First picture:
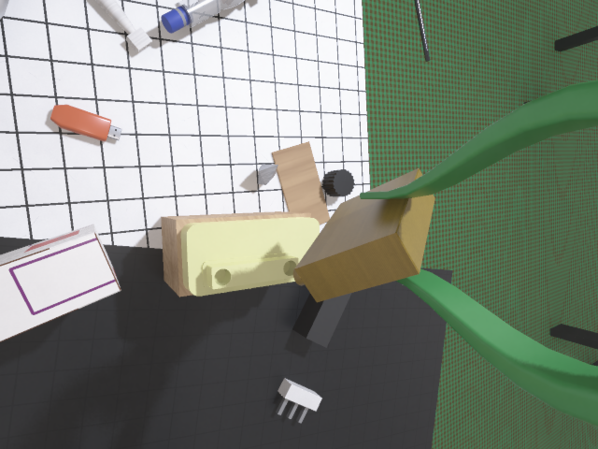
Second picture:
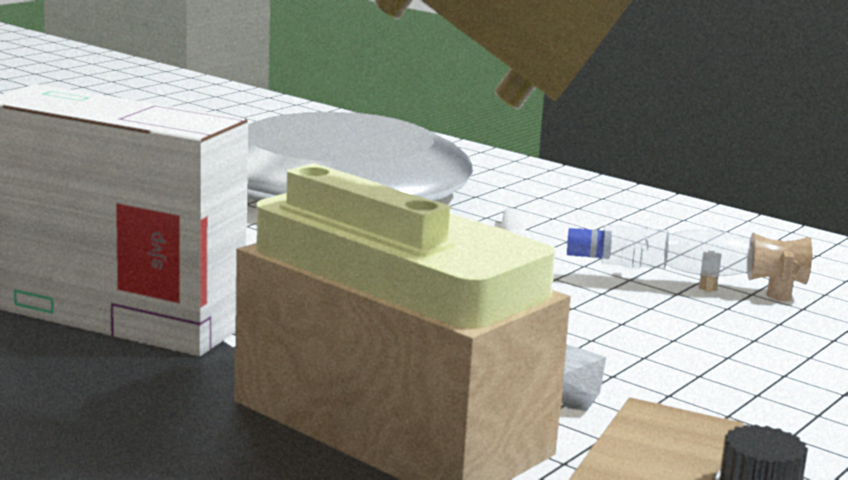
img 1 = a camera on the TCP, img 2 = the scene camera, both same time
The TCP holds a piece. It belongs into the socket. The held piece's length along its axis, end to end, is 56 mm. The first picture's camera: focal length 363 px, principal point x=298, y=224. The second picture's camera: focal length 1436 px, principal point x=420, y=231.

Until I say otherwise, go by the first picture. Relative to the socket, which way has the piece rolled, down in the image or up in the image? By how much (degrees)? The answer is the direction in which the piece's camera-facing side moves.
Down, 29.8°

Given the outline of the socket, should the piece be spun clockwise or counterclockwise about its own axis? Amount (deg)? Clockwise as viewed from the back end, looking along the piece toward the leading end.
Clockwise, 29.8°

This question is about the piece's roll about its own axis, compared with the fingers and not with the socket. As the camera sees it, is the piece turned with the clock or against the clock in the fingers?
against

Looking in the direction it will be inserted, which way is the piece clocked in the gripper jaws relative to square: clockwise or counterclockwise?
Counterclockwise

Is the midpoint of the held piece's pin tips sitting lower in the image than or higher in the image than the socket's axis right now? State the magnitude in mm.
Higher, 19.6 mm

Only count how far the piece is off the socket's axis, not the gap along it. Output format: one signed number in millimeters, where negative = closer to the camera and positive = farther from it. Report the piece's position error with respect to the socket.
7.6

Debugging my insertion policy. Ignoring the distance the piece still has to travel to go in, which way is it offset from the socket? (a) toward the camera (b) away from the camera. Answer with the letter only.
b

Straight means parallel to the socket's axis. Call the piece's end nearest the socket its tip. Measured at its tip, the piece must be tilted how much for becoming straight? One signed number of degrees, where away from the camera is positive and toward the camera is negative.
+15.6°
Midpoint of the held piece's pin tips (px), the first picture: x=314, y=252
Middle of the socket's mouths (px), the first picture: x=258, y=272
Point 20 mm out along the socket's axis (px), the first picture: x=273, y=278
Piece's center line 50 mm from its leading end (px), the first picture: x=405, y=217
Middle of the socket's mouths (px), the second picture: x=366, y=187
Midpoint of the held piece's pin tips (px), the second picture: x=445, y=56
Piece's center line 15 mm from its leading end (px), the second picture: x=477, y=13
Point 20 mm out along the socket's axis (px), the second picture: x=369, y=121
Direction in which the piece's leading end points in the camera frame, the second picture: [-0.58, 0.78, 0.25]
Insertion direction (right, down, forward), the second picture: [-0.05, 0.94, 0.33]
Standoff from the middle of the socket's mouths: 39.7 mm
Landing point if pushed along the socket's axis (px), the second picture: x=437, y=189
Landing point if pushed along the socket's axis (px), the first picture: x=279, y=244

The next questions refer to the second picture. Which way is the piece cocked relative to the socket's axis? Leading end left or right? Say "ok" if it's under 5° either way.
Left

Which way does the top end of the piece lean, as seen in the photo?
Right
